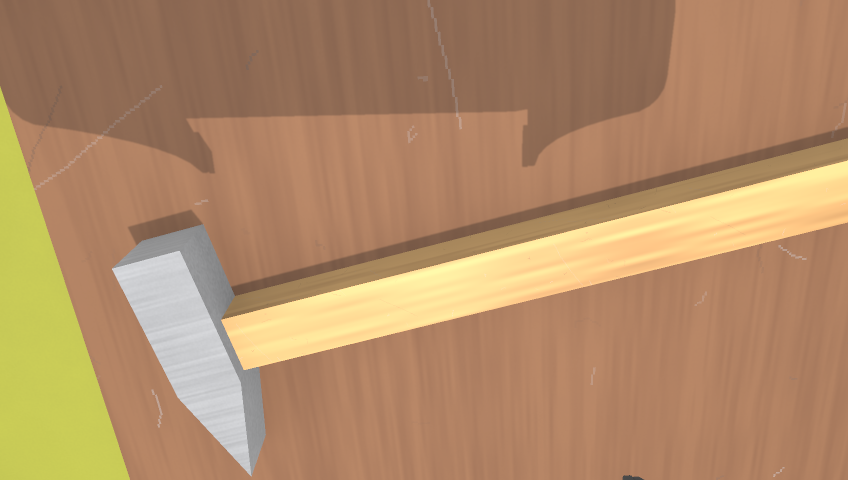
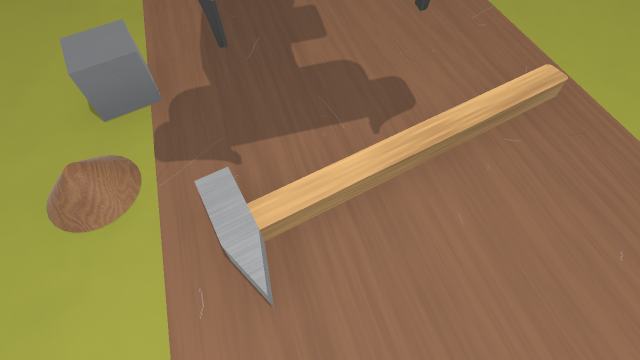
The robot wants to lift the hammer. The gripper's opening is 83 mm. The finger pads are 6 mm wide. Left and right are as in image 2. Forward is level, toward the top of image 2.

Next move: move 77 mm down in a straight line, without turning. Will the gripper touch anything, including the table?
No.
